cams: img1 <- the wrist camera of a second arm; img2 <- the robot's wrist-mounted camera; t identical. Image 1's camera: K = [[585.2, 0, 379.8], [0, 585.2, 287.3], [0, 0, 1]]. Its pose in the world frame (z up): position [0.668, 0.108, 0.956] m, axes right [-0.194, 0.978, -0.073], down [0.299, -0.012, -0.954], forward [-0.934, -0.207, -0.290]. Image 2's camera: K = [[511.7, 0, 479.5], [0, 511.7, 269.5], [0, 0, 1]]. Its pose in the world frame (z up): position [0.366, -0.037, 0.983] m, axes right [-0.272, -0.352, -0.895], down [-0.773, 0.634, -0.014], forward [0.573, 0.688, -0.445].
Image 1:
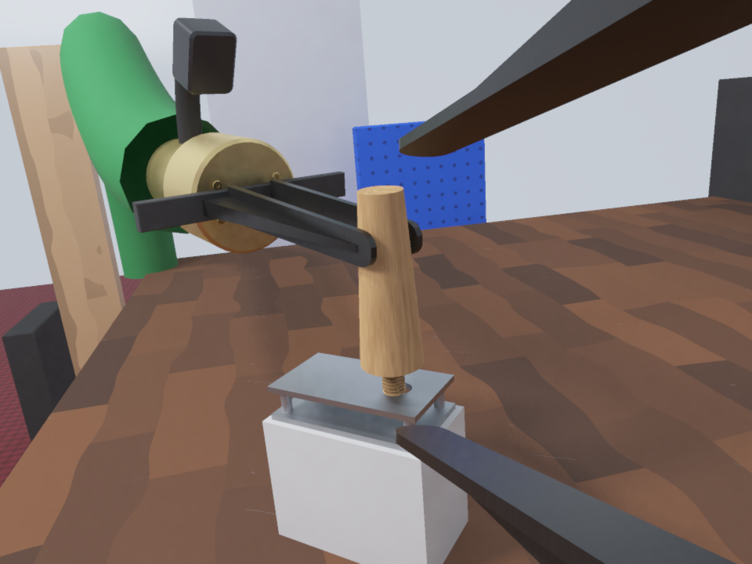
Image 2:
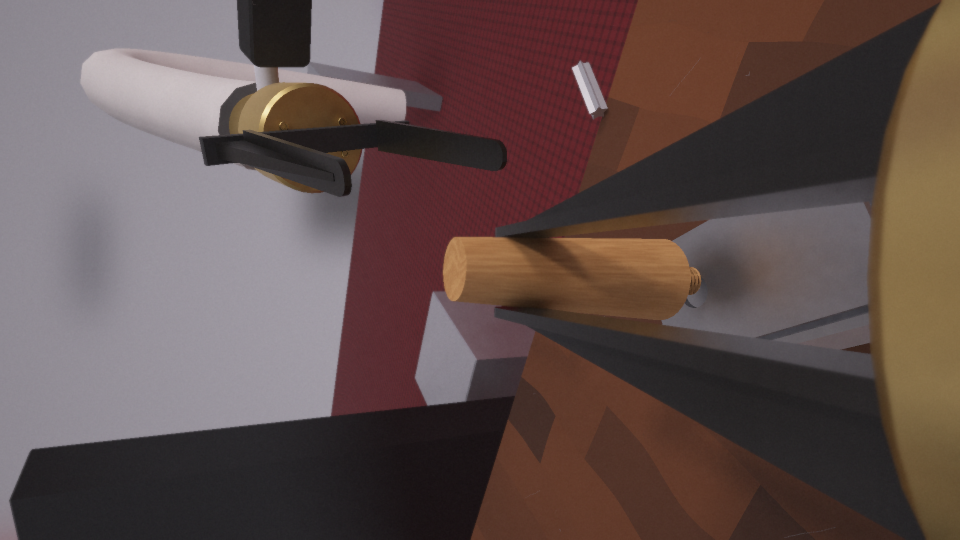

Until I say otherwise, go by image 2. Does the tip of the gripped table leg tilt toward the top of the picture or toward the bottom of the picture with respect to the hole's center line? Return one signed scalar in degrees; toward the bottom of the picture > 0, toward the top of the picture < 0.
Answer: 2
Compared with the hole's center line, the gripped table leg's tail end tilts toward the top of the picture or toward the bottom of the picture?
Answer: Up
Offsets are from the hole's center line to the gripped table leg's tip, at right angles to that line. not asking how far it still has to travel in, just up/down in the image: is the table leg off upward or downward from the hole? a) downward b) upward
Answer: b
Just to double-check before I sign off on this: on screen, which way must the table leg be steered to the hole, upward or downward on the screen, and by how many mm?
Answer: Downward, 3.4 mm
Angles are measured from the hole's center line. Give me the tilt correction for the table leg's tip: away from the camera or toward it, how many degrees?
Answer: Away from the camera, 3°
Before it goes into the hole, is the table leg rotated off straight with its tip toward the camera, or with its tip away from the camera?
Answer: It's rotated with its tip toward the camera.
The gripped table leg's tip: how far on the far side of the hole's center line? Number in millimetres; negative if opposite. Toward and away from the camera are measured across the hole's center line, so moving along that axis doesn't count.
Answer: 0.8
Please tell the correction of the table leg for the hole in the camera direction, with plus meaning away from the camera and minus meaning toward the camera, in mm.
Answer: -0.8 mm
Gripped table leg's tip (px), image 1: [394, 390]
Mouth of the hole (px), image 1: [398, 388]
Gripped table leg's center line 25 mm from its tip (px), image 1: [390, 338]
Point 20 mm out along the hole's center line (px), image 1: [395, 345]
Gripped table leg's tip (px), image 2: [690, 281]
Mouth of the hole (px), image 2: [693, 291]
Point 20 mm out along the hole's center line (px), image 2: [649, 291]
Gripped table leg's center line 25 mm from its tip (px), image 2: [632, 278]
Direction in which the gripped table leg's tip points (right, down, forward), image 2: [0.91, 0.05, 0.40]
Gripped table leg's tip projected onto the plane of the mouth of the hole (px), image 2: [691, 281]
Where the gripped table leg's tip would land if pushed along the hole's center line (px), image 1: [394, 391]
